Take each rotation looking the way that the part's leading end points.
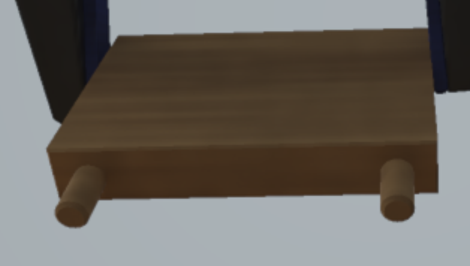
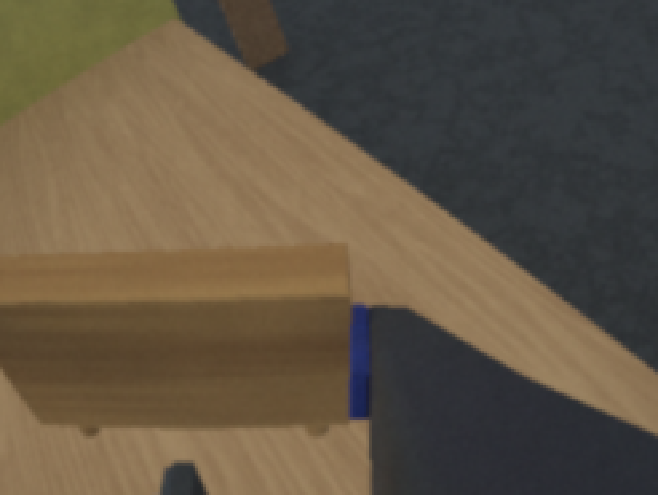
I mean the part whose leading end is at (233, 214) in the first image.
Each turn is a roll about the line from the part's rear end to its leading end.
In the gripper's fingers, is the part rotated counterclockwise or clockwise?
Counterclockwise
